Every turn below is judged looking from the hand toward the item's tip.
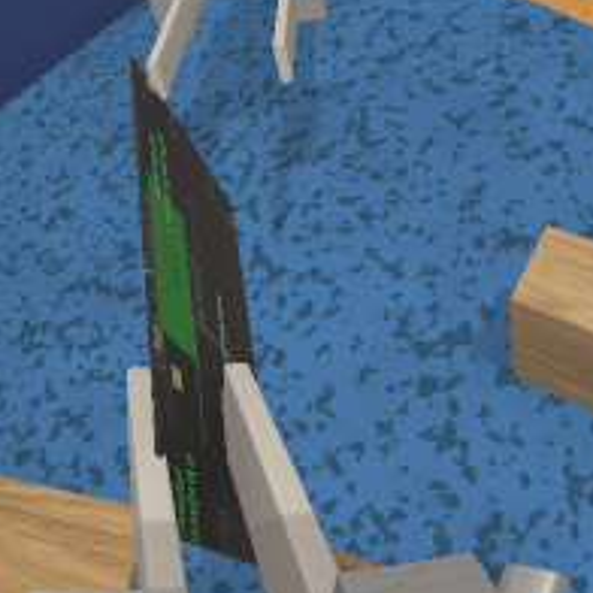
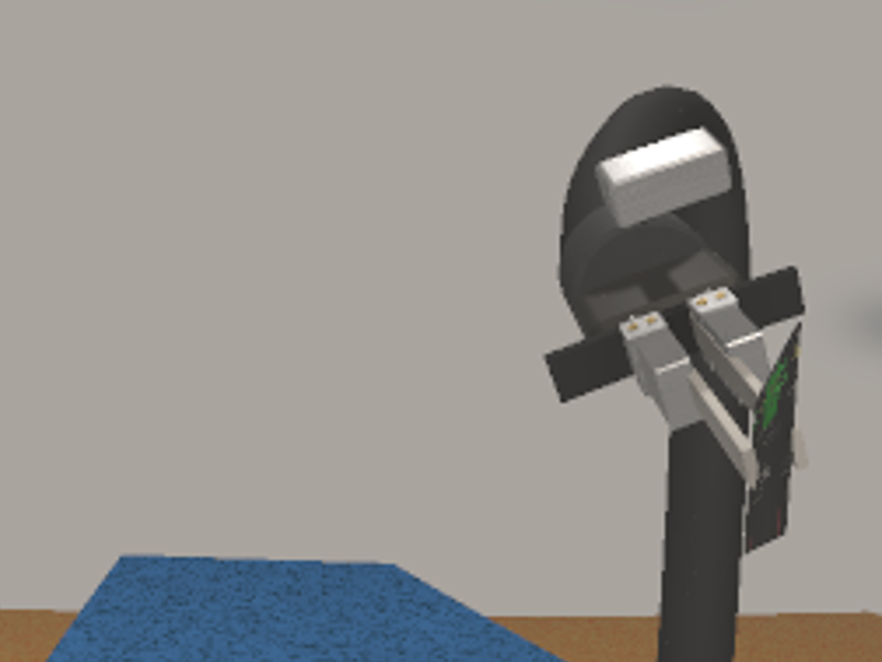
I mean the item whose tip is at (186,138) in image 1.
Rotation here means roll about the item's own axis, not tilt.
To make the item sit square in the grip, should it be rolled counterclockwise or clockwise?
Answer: Clockwise
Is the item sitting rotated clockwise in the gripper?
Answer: No
